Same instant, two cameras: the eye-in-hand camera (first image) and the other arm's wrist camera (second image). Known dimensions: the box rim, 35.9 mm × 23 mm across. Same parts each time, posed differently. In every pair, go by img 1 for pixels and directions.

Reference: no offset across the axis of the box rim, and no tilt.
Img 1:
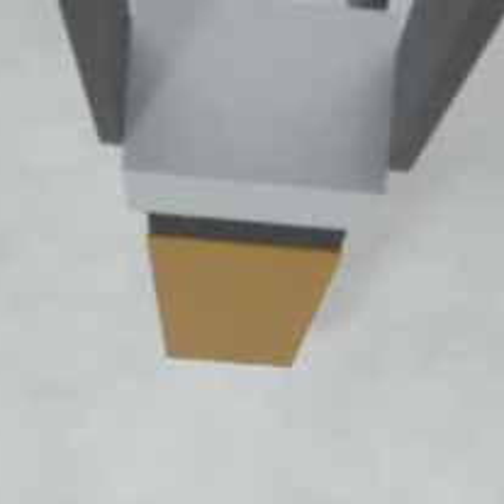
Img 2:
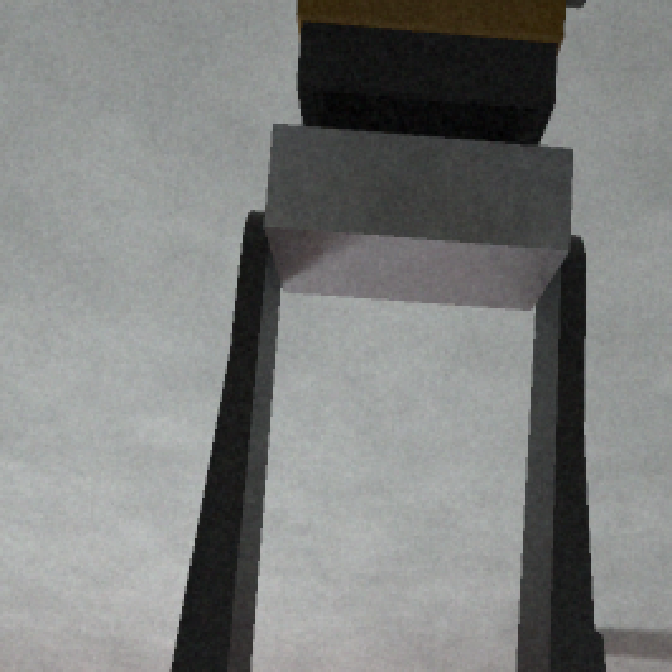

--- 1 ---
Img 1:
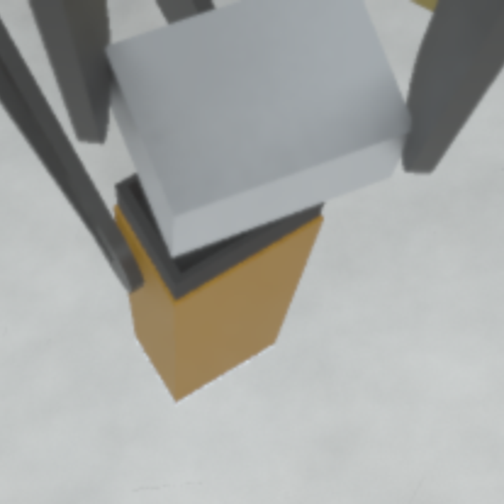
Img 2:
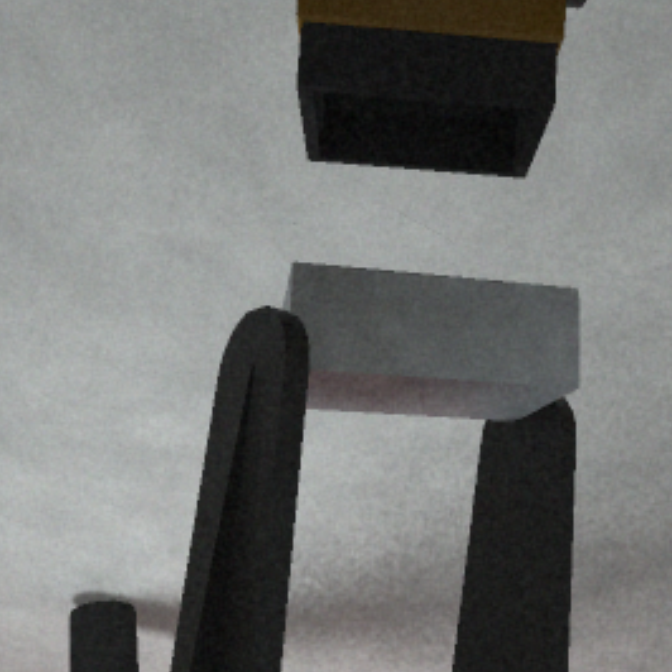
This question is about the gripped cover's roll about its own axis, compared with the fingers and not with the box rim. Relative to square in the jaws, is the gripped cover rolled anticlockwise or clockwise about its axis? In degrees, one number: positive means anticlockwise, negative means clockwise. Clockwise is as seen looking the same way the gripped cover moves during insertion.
27
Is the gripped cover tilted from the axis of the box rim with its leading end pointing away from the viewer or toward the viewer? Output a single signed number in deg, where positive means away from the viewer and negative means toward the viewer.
-2
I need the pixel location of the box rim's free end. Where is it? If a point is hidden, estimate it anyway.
(221, 190)
